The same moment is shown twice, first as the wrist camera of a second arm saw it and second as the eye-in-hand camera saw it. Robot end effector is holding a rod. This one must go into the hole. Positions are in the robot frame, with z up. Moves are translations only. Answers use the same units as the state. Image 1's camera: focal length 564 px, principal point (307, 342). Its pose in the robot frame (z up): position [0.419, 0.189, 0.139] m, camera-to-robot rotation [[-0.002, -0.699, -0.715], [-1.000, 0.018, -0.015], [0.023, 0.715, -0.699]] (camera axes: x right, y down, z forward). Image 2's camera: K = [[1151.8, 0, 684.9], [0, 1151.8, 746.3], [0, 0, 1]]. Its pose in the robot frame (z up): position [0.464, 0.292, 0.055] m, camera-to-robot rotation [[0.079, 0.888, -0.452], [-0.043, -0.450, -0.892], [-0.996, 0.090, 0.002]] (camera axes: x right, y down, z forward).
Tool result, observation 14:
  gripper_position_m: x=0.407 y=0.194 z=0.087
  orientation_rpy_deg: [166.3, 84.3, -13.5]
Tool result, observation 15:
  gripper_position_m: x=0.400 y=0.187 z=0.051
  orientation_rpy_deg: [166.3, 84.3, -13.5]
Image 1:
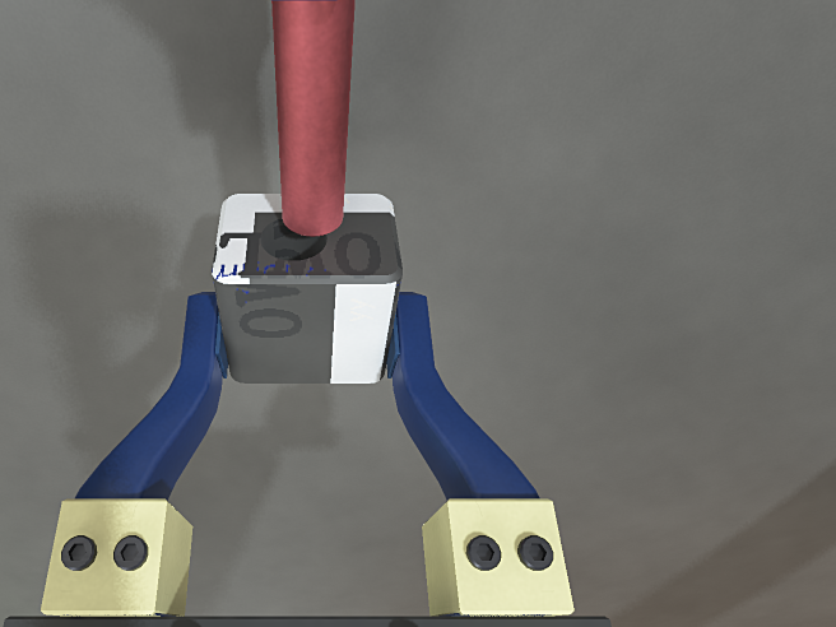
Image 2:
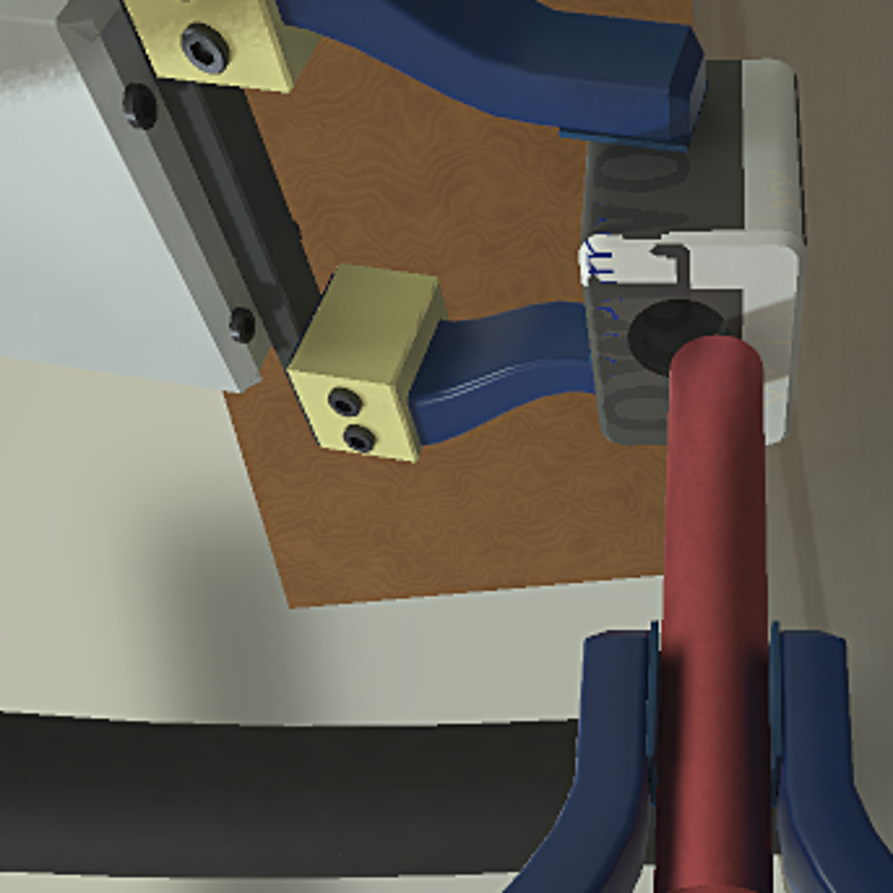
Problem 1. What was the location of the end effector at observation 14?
x=0.407 y=0.194 z=0.087
